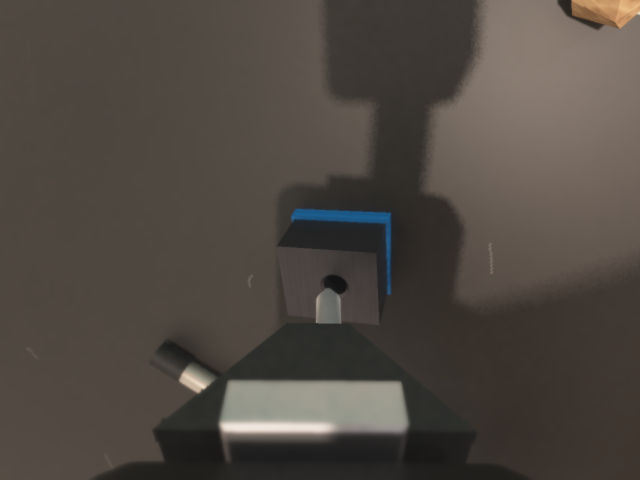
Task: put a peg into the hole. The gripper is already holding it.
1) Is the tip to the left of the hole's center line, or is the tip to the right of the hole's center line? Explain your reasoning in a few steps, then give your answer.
Tip at (328, 291), hole at (334, 286)
Gap along the axis ≈ 2.5 mm
Pushed straight in, it lands at (330, 285)
Its miss has a component of 4.1 px to the left
Scale that way ≈ 3.56 px/mm
Offset = 4.1 / 3.56 = 1.2 mm
Final answer: left
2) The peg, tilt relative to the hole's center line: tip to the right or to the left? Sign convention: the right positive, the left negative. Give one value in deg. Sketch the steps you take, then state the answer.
Tip at (328, 291)
10 mm back along its center line: (328, 315)
If it were straight, that would be at (318, 314)
The difference has a component of 10.1 px to the right
At about 3.86 px/mm, that's 10.1 / 3.86 = 2.6 mm
Its back end leans asin(2.6 / 10) = 15° that way, so its tip points to the left
Final answer: -15
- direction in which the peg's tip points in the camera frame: [0.00, -0.55, 0.84]
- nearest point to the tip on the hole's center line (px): (332, 291)
